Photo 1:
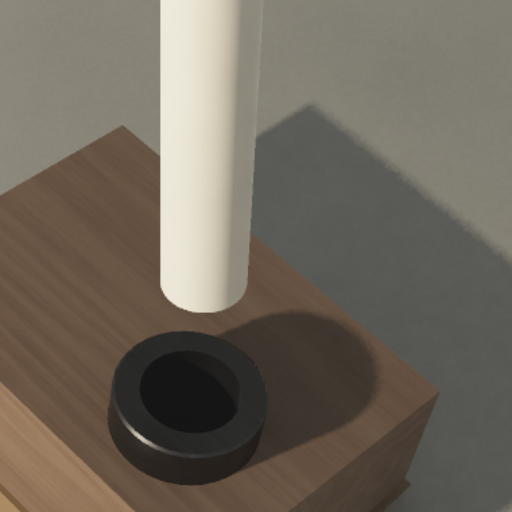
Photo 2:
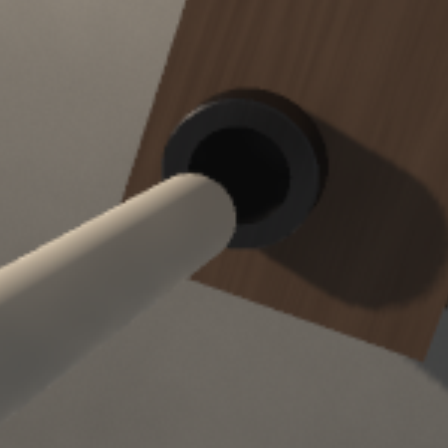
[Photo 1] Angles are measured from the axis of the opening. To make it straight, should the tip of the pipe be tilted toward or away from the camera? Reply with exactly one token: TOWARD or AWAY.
AWAY

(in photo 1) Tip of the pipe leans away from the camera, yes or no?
No

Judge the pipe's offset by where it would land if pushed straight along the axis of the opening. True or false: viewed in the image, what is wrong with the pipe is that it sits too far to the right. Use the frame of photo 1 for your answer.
False

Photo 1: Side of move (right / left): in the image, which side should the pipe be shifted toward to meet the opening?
Right

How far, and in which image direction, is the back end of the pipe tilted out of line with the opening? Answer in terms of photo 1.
7° to the left
